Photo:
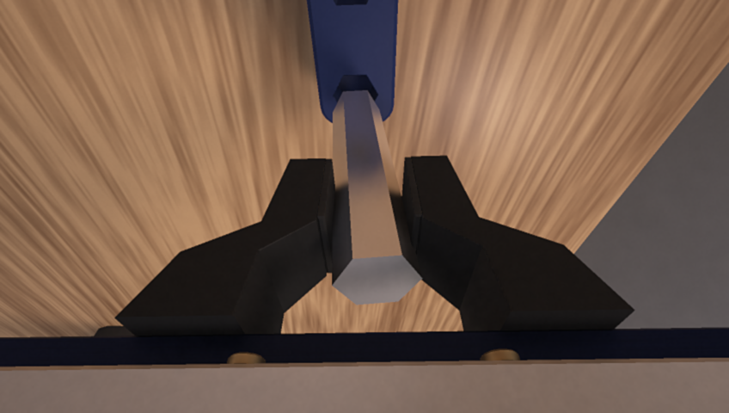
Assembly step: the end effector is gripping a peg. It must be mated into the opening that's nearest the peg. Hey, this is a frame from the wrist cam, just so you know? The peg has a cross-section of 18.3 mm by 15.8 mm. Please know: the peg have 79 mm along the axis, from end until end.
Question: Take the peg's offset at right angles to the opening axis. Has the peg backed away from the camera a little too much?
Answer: Yes
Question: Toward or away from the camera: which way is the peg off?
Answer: Away from the camera
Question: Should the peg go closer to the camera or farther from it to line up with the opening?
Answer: Closer
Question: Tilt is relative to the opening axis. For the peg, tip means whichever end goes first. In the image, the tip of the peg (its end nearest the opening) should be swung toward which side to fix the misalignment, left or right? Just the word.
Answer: right
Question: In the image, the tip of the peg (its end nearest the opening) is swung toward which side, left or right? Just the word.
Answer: left
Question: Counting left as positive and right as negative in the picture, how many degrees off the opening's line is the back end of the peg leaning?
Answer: -3.0°
